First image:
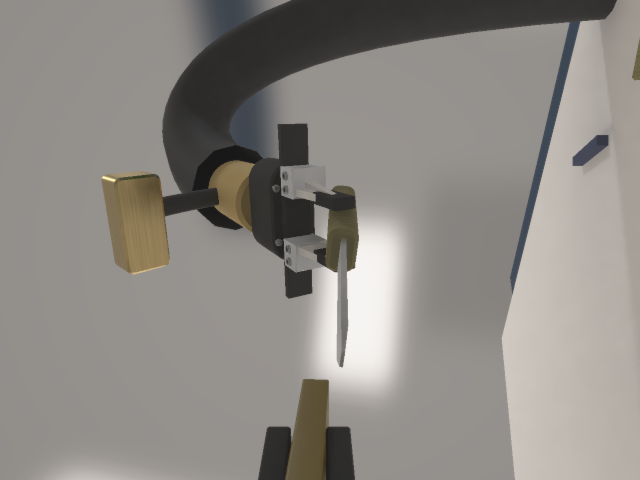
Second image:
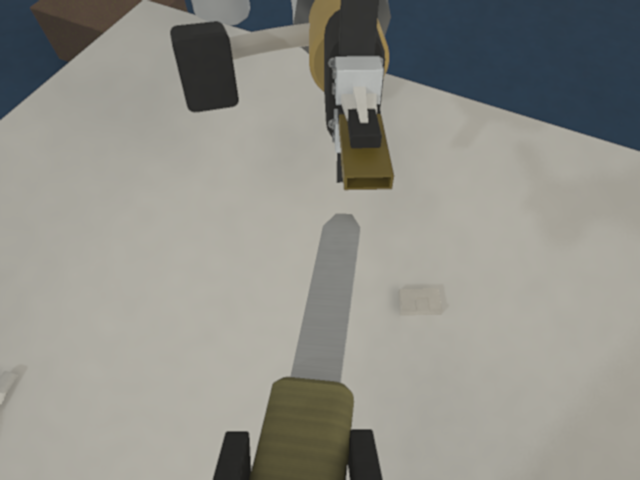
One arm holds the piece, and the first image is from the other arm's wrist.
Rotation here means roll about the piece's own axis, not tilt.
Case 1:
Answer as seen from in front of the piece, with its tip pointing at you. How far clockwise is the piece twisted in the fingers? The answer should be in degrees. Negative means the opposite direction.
+6.8
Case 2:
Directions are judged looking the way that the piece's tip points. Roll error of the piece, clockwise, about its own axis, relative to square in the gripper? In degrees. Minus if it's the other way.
-6.8
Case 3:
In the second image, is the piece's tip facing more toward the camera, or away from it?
away
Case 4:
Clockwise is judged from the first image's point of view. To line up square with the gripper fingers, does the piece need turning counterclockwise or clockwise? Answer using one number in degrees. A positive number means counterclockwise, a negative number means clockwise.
+6.8
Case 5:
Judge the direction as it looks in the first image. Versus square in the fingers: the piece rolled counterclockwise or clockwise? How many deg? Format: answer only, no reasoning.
clockwise, 6.8 deg
